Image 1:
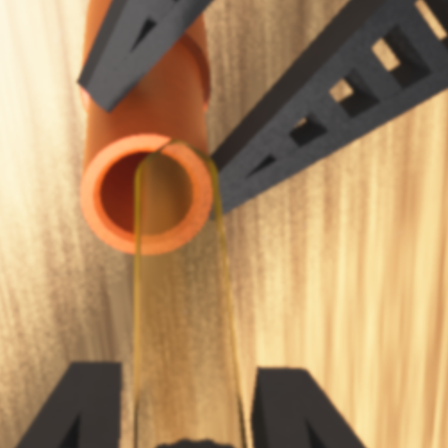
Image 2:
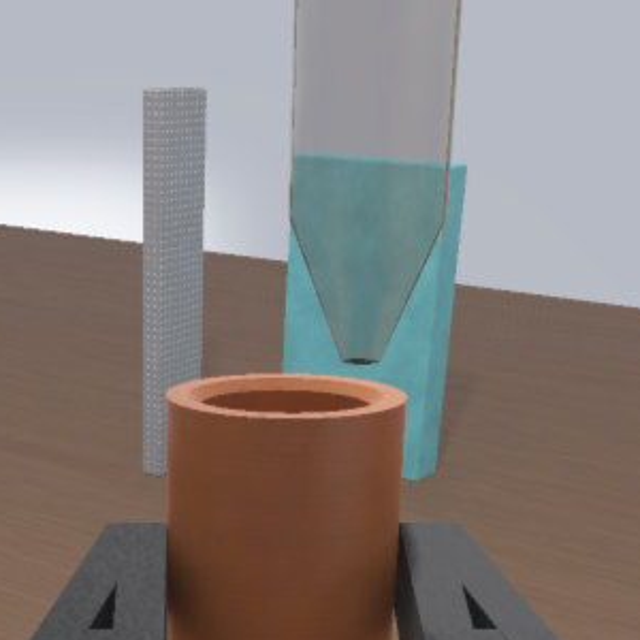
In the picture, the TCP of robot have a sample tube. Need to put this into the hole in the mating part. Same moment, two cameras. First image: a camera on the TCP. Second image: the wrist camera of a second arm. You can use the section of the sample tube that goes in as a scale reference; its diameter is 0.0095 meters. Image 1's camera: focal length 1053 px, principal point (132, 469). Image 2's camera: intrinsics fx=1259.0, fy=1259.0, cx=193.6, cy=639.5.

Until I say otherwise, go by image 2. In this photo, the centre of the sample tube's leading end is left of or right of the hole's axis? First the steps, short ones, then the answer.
Tip at (360, 361), hole at (285, 394)
Gap along the axis ≈ 3.5 mm
Pushed straight in, it lands at (357, 417)
Its miss has a component of 72.7 px right
Scale that way ≈ 15.03 px/mm
Offset = 72.7 / 15.03 = 4.8 mm
Answer: right
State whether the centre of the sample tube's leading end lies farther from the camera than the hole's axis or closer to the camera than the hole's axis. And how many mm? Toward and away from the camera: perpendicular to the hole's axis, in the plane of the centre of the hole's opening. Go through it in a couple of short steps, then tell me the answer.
Image 2: tip at (360, 361), hole at (285, 394)
Image 1: tip at (174, 148), hole at (146, 197)
Let g be the gap along the axis, d the offset away from image 2's camera, and s the offset to the right in image 2
s ≈ 4.8 mm
In image 2 it looks 2.1 mm out along the axis: 0.98 g + 0.18 d = 2.1
In image 1 it looks 3.4 mm across the axis (right is positive): -0.81 d - 0.58 s = 3.4
Solving: g = 3.5 mm, d = -7.6 mm
Answer: closer, 7.6 mm
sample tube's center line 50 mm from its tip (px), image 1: (189, 425)
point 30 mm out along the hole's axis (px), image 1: (147, 339)
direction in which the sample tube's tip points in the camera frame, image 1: [0.01, -0.69, 0.73]
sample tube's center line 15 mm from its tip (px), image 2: (372, 101)
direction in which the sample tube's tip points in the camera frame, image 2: [0.00, 0.93, 0.36]
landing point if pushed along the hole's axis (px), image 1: (174, 134)
